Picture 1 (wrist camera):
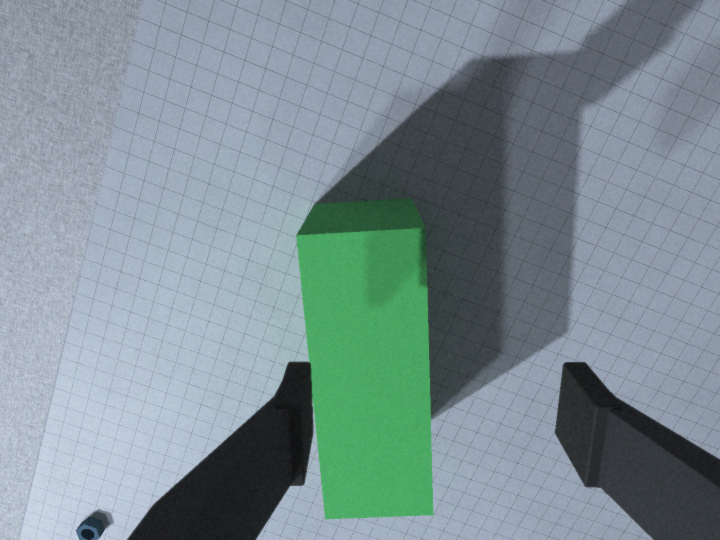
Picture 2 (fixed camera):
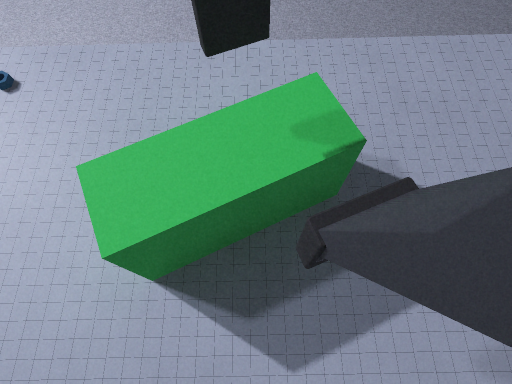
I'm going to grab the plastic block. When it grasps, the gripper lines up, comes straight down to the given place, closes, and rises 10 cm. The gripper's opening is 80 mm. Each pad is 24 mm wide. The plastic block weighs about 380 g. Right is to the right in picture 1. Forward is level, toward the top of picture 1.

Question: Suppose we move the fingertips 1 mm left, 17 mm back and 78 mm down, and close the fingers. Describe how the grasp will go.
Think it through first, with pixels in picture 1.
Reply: Open fingertips: [329, 344] and [496, 344]
Their height above the table: 28 mm
Way in: a finger hits the plastic block at [320, 356].
Answer: A finger hits the plastic block on the way in.

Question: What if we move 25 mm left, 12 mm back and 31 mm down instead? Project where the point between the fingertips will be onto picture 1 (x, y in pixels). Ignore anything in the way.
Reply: [359, 382]

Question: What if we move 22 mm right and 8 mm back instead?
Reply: [499, 420]
